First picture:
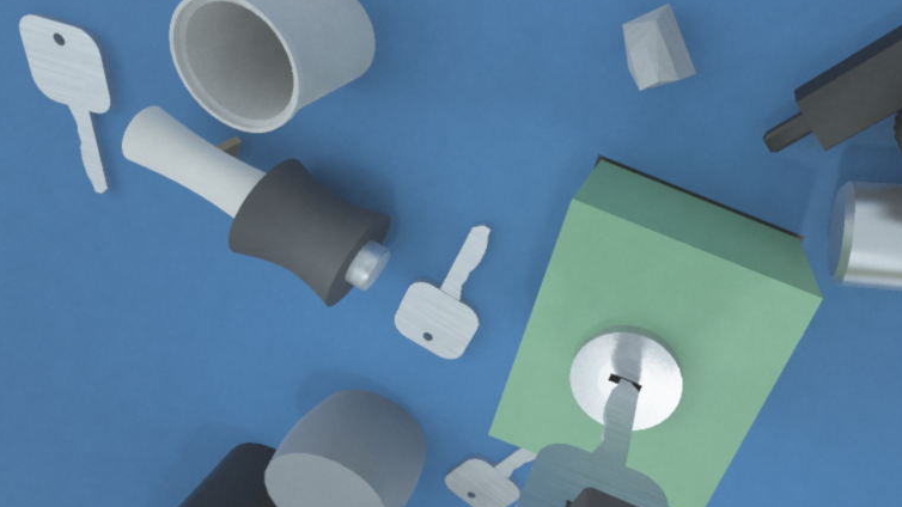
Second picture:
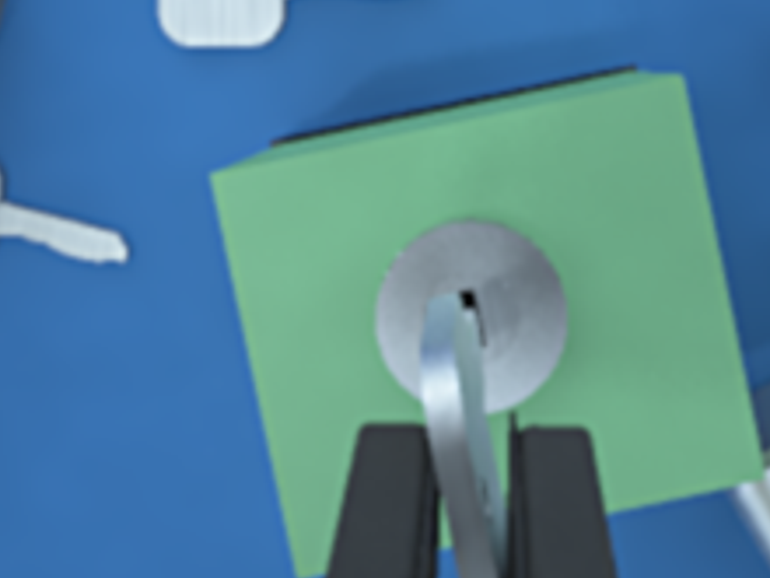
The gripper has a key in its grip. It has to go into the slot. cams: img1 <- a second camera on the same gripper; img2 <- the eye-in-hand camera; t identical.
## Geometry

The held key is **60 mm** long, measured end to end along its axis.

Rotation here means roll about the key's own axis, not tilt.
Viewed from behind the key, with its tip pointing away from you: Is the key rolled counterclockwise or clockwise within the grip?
Counterclockwise
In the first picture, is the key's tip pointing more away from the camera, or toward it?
Away
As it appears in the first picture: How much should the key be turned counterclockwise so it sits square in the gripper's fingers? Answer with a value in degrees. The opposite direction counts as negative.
-13
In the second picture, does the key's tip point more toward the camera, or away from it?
Away
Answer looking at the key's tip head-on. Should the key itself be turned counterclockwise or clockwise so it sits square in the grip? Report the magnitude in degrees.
Counterclockwise, 13°
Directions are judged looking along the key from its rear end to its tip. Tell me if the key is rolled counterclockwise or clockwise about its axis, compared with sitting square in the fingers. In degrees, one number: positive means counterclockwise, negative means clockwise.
13
